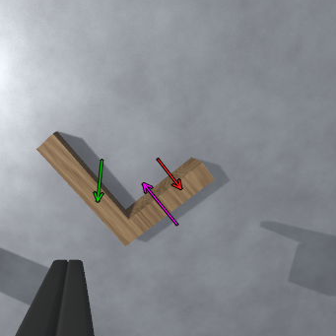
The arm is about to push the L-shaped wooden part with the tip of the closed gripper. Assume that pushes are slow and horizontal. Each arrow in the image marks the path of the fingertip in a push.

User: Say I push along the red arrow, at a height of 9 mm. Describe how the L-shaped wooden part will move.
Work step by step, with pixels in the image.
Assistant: The push goes from [157, 159] to [180, 188].
In the image, it goes mostly down.
The center of mass is at [121, 192].
The push's line passes right of the center of mass.
Pushing down, right of the center of mass, turns it clockwise.
Answer: It slides, and turns clockwise by about 15° (seen from above).
